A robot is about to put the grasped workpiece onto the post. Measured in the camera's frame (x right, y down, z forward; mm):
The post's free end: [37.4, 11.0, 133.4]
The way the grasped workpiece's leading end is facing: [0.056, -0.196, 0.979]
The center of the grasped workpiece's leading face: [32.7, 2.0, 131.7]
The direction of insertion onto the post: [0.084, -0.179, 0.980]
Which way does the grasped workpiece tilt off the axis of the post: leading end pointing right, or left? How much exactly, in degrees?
2° left

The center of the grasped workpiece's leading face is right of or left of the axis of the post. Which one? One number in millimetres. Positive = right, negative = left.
-4.7

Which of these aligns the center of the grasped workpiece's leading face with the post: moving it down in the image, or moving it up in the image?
Down

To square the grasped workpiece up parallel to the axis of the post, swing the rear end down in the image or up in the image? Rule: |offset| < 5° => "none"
none
